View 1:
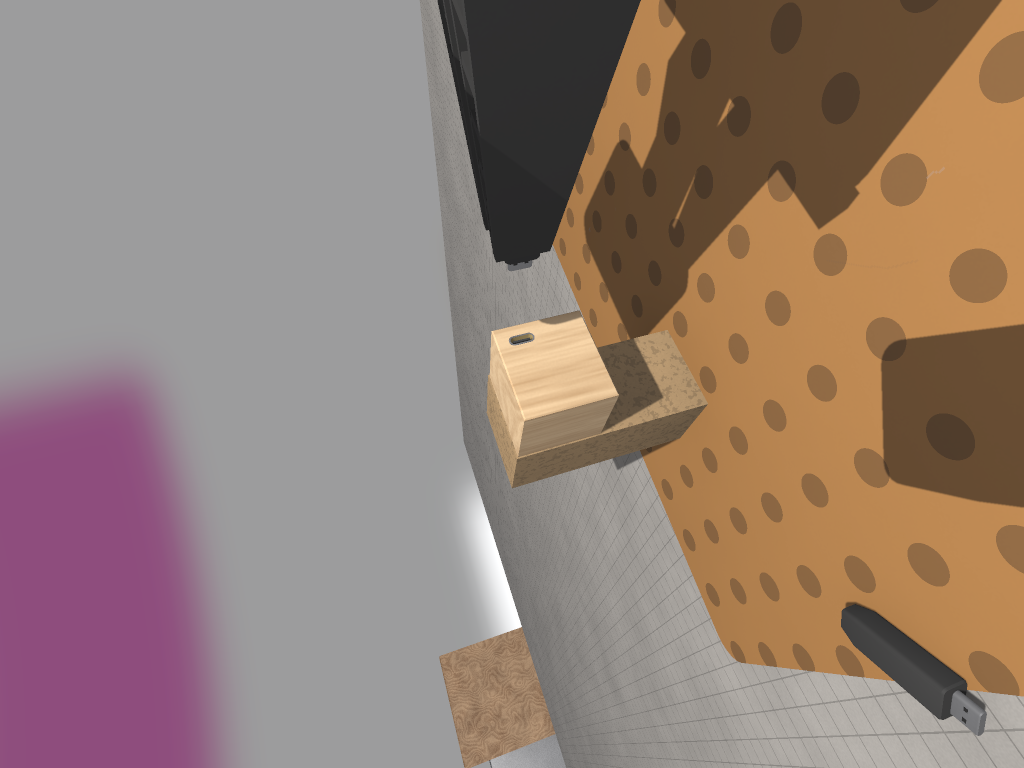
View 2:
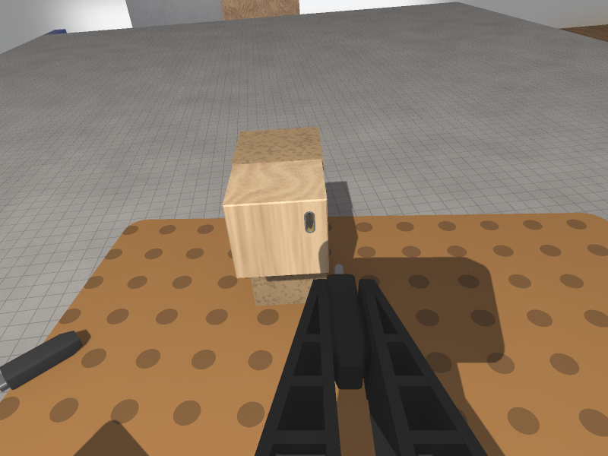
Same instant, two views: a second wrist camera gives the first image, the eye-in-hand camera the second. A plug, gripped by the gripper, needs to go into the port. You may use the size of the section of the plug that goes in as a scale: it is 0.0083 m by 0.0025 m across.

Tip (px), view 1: [519, 266]
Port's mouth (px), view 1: [521, 339]
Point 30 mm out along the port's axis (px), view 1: [528, 287]
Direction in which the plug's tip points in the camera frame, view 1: [0.01, 0.45, 0.89]
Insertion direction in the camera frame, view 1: [-0.06, 0.48, 0.87]
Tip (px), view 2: [338, 274]
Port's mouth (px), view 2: [309, 222]
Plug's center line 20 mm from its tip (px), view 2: [343, 318]
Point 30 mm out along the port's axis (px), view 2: [313, 274]
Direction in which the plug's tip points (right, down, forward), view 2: [0.00, -0.51, 0.86]
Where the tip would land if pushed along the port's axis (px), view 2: [330, 220]
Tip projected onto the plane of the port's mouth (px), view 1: [514, 322]
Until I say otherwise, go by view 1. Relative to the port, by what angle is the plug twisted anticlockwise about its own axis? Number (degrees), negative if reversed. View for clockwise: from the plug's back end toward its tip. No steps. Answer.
-3.3
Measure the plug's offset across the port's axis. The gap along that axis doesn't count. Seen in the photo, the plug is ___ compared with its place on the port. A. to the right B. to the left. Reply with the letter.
B
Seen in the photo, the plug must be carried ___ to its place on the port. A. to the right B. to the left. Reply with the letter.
A
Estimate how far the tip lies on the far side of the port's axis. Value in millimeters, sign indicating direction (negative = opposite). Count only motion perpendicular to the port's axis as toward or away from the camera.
7.2
